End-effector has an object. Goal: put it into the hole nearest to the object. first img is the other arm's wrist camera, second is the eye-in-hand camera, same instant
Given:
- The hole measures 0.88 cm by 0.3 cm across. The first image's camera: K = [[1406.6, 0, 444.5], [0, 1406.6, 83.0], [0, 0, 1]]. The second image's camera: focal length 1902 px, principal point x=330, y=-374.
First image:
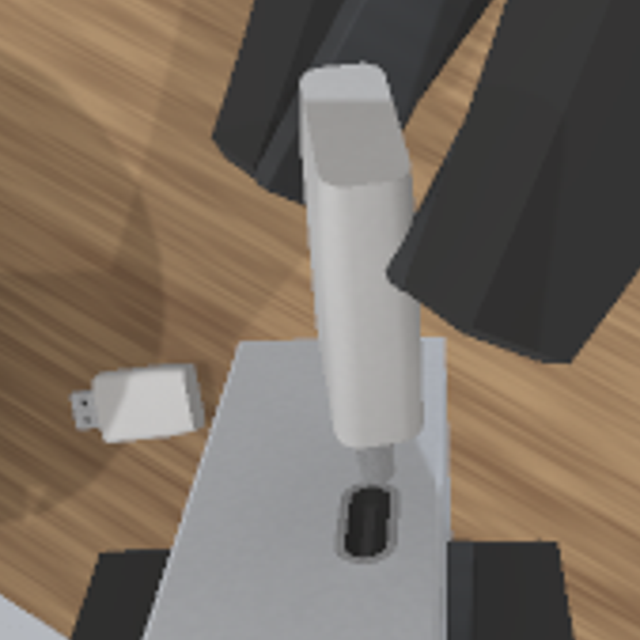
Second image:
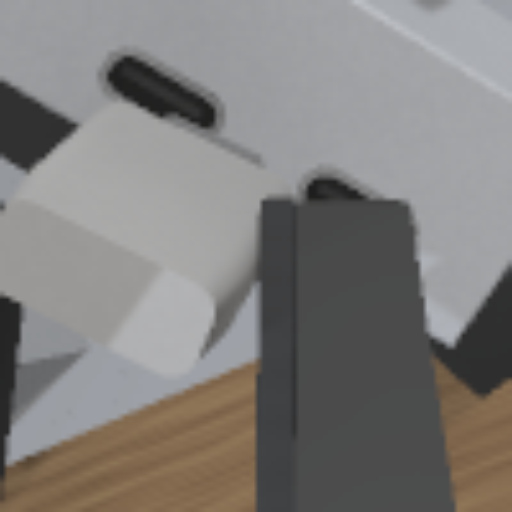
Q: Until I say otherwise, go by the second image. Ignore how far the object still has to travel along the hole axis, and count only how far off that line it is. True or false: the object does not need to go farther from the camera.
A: True
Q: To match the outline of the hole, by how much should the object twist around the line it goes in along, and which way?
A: Clockwise, 11°.
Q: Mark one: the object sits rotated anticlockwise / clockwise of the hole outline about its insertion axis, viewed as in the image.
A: anticlockwise
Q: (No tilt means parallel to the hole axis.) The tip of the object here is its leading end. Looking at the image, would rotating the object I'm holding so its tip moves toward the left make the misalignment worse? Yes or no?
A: No
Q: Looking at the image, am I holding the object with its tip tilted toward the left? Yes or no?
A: No
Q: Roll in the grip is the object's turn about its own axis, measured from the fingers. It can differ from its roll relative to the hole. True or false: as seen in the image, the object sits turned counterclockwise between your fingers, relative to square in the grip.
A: False
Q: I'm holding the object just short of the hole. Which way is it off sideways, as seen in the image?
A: Right.
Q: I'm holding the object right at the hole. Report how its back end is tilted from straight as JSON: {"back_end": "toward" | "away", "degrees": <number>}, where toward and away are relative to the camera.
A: {"back_end": "toward", "degrees": 9}
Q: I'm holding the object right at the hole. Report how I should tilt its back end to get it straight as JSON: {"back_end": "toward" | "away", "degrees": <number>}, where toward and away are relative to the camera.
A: {"back_end": "away", "degrees": 9}
